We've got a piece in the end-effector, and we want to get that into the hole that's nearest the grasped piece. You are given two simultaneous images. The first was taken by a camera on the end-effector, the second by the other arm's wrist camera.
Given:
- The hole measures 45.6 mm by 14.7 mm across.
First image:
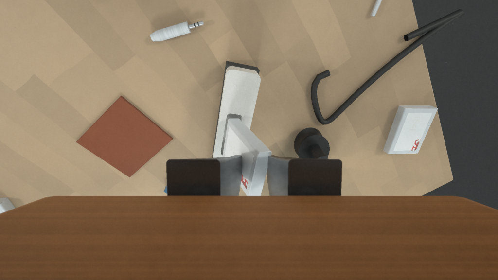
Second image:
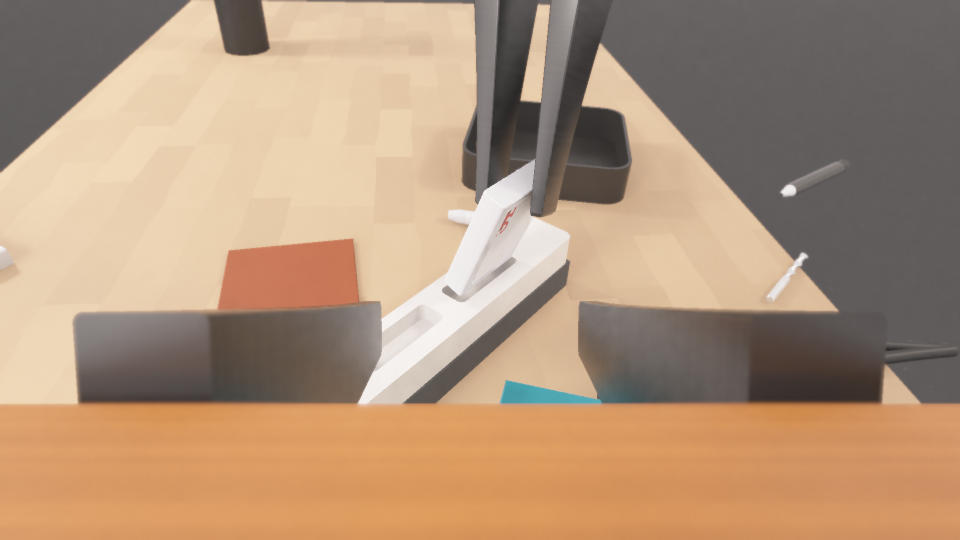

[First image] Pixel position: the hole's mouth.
(231, 136)
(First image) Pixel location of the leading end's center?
(230, 138)
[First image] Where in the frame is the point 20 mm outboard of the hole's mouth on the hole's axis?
(231, 146)
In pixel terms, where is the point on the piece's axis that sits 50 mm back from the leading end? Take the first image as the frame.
(253, 168)
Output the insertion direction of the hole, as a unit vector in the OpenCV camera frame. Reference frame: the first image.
[-0.11, -0.47, 0.87]
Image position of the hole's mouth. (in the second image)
(480, 274)
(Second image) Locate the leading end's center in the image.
(478, 268)
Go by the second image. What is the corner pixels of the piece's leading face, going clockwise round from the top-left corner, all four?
(442, 281), (495, 242), (512, 256), (460, 297)
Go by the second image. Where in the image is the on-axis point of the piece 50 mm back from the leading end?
(514, 197)
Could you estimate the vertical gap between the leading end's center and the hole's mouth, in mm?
4.4 mm
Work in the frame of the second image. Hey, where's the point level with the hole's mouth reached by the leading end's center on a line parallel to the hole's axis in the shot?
(478, 275)
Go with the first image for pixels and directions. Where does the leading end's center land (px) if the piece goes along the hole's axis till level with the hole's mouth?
(230, 136)
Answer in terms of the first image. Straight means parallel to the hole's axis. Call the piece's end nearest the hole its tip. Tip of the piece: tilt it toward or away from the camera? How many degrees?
Away, 3°
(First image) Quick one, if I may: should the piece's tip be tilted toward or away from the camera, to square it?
Away
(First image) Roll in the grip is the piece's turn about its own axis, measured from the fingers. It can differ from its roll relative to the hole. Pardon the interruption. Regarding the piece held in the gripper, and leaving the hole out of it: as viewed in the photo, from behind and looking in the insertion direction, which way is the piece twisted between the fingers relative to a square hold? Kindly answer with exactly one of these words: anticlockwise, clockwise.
clockwise
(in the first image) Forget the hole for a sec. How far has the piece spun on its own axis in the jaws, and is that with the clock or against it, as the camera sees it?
12 degrees with the clock
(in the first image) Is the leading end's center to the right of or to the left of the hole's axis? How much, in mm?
Left, 0.7 mm
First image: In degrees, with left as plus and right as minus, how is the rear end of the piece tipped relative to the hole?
-20°
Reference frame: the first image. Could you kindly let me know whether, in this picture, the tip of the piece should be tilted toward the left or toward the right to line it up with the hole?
The tip should be tilted toward the right.
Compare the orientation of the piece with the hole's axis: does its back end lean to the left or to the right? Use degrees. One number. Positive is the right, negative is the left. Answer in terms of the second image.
16
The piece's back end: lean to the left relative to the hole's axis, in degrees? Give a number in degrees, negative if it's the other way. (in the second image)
-16
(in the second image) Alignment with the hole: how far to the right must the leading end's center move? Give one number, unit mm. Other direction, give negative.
0.9
